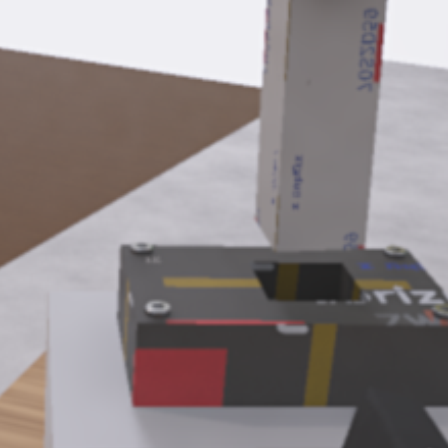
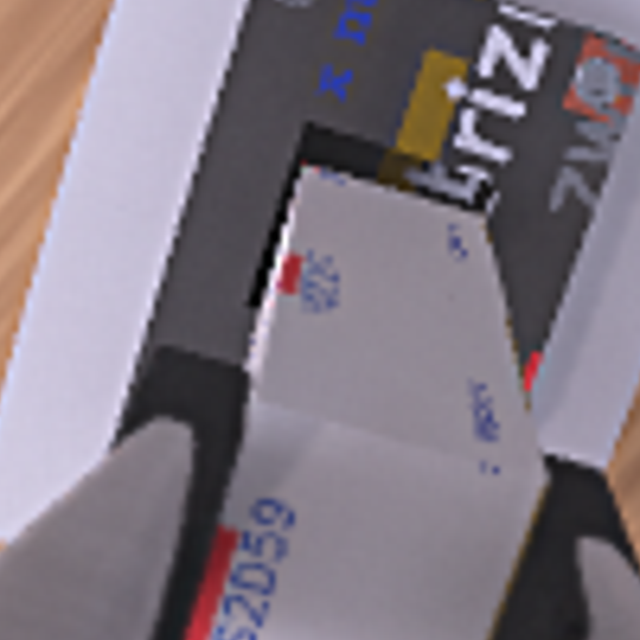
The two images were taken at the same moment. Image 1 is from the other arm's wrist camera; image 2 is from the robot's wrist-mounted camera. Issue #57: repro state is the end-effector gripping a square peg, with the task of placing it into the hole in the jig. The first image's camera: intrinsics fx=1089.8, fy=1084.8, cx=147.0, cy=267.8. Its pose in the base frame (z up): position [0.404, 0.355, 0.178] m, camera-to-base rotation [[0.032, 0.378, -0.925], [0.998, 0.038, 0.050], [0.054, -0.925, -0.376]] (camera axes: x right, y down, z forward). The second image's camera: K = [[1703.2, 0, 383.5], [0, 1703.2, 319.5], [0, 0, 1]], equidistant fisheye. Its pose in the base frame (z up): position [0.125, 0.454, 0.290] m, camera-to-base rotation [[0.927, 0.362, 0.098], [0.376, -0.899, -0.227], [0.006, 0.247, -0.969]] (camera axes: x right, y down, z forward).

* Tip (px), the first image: (308, 233)
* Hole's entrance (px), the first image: (307, 281)
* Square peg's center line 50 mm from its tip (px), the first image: (321, 40)
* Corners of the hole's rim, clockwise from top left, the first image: (248, 261), (342, 263), (369, 301), (268, 300)
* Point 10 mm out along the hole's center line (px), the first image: (311, 245)
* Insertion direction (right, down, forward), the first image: [-0.05, 0.93, 0.38]
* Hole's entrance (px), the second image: (370, 244)
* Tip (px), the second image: (367, 276)
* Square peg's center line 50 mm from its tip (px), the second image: (363, 415)
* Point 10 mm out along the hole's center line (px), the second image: (369, 261)
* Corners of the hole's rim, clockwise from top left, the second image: (305, 120), (496, 182), (432, 365), (245, 306)
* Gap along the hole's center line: 13 mm
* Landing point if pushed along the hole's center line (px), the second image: (367, 253)
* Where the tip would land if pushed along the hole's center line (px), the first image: (302, 281)

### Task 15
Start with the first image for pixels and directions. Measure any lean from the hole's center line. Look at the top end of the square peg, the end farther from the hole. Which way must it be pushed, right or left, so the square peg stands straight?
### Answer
Right

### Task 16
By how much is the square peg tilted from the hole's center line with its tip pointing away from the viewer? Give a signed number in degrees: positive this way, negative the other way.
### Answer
+1

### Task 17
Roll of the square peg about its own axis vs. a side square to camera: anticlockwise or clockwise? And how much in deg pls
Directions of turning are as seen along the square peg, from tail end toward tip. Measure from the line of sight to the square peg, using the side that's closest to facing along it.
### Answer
Anticlockwise, 16 degrees
